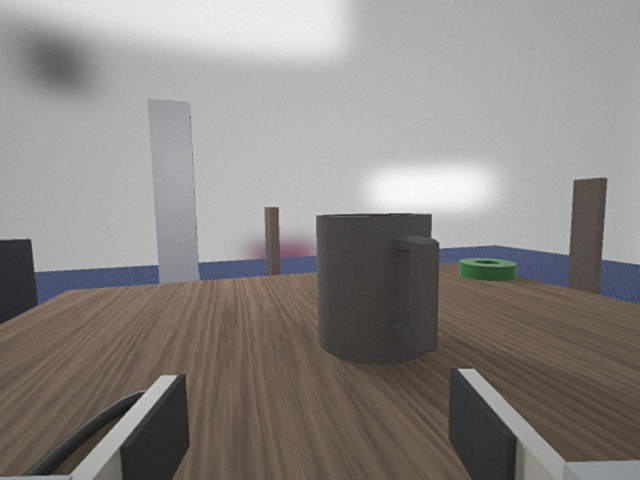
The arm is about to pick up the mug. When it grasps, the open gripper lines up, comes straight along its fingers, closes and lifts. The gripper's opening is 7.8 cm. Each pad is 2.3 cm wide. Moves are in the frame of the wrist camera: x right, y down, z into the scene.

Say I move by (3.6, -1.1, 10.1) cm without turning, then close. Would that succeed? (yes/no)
yes

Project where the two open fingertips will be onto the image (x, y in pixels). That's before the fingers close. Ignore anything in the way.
(314, 304) and (442, 302)

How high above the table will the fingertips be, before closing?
4.0 cm

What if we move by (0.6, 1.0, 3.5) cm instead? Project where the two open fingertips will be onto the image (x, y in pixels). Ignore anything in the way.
(237, 389) and (428, 385)

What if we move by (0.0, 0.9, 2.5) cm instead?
(215, 397) and (422, 392)
